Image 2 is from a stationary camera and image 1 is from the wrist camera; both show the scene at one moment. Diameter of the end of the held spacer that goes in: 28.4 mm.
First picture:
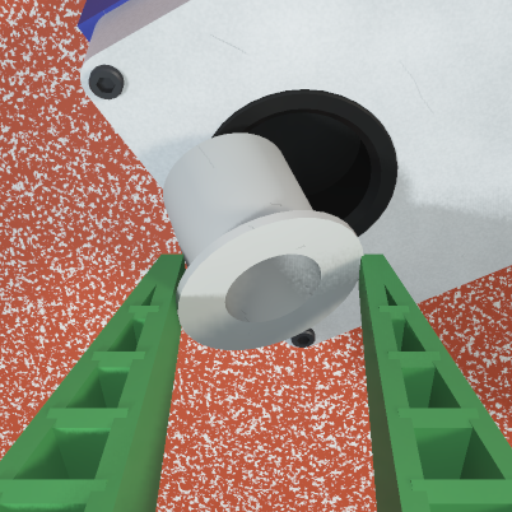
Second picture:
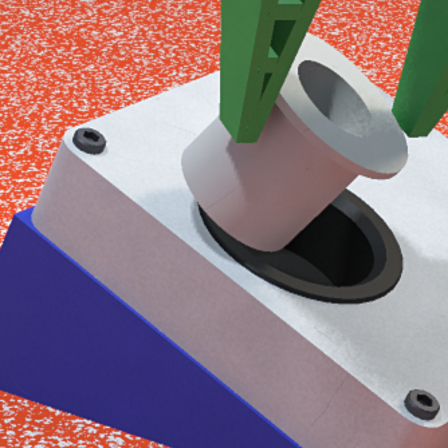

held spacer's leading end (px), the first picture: (226, 185)
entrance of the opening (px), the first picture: (299, 182)
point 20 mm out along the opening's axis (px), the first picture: (308, 237)
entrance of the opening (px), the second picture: (302, 226)
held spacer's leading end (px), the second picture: (235, 196)
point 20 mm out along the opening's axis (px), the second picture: (339, 151)
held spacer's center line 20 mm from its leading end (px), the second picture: (299, 134)
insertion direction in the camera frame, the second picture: [-0.37, 0.78, 0.50]
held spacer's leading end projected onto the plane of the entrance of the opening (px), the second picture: (227, 214)
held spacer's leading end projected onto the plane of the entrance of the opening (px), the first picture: (225, 173)
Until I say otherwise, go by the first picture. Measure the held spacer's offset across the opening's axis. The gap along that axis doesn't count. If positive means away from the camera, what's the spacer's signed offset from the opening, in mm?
-4.2 mm
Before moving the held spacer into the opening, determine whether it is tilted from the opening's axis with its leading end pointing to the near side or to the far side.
near side
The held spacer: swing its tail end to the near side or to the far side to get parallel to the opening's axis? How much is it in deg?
10° to the near side
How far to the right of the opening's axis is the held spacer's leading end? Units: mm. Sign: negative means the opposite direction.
-16.7
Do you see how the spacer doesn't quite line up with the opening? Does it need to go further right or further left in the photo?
It needs to go further right.
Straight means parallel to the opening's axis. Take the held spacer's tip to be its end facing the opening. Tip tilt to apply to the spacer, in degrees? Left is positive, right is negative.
-16°
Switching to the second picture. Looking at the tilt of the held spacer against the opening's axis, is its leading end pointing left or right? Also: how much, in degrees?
18° left
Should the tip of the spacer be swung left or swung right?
It should be swung right.
